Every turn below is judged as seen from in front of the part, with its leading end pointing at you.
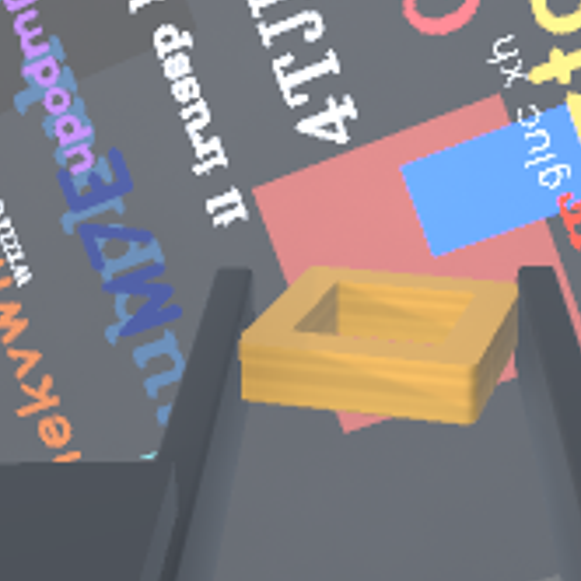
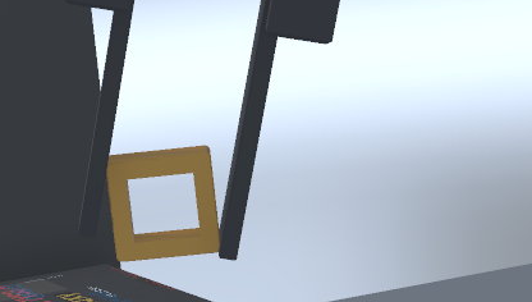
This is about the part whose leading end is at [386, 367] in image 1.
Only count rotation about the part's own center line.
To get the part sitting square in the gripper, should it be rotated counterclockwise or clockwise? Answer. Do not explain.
Clockwise
